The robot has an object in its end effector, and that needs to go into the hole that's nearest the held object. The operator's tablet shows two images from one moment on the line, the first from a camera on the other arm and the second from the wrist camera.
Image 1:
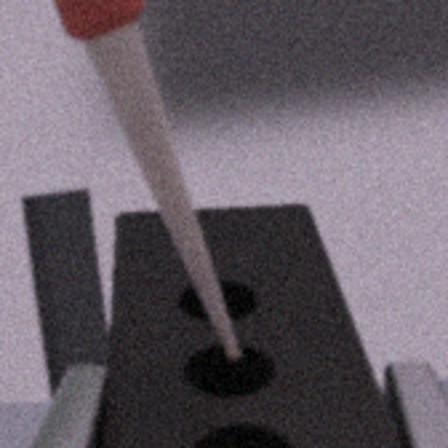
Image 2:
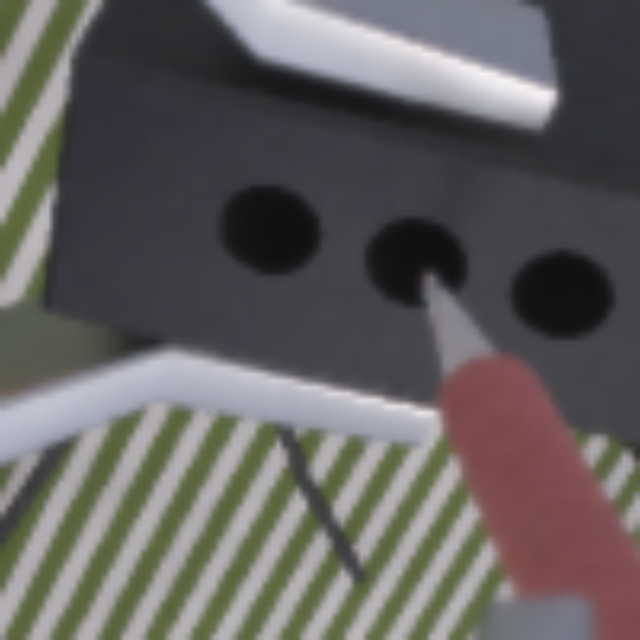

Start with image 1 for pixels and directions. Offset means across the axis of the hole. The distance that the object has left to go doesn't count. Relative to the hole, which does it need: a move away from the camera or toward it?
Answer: toward

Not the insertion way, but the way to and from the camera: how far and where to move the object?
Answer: 1.3 mm closer to the camera

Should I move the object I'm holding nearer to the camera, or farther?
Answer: I should move it nearer.

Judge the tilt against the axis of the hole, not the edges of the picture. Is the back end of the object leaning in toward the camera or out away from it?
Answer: away

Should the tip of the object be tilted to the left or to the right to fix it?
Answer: The tip should be tilted to the left.

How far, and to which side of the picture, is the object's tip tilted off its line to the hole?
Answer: 19° to the right
